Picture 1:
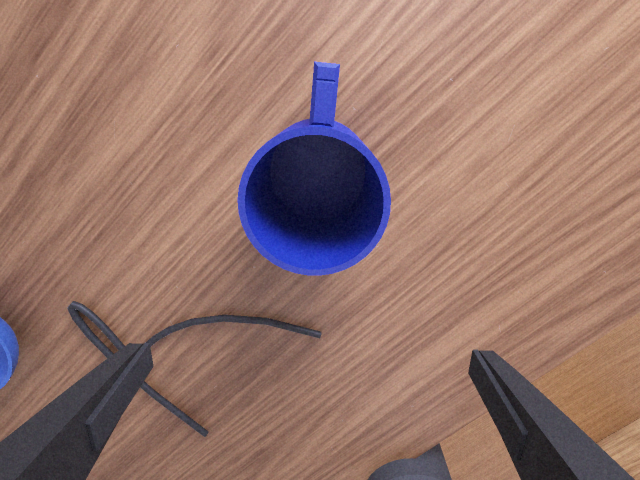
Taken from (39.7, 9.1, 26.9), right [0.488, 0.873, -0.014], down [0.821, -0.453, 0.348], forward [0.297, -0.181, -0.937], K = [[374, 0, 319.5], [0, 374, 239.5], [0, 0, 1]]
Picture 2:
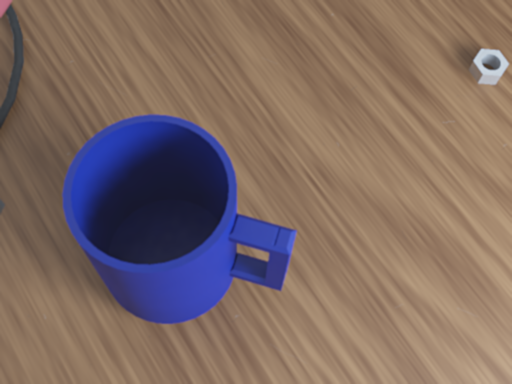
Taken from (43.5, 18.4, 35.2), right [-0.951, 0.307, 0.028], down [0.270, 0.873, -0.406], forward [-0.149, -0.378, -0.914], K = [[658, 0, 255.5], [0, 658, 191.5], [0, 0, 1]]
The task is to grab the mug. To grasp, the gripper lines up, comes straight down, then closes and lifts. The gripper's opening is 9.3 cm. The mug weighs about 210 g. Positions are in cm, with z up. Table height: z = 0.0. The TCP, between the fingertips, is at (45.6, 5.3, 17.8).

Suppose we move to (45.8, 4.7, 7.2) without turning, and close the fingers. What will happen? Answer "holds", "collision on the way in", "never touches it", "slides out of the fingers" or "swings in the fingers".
slides out of the fingers
